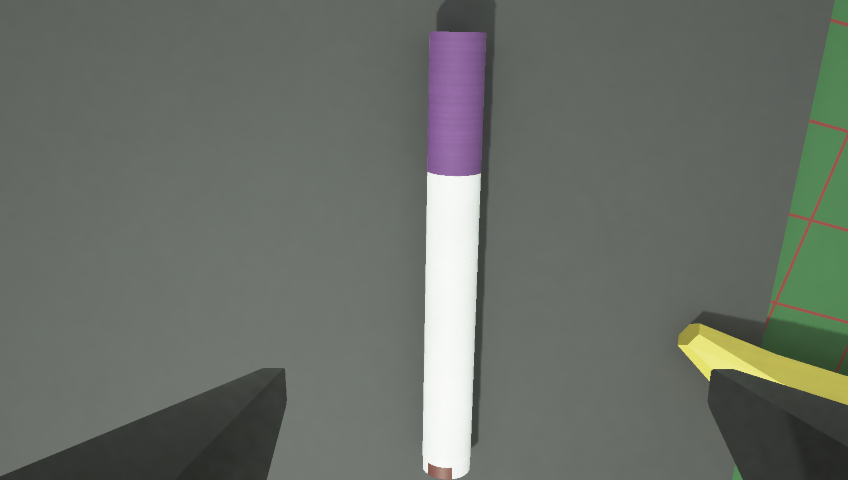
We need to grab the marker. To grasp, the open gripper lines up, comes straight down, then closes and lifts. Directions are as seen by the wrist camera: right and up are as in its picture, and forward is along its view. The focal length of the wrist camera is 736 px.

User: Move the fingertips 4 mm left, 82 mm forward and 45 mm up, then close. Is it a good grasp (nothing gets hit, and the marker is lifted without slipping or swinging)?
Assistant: No

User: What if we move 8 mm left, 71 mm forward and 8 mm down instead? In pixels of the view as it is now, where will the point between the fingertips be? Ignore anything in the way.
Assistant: (442, 360)

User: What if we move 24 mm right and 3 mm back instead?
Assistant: (637, 388)
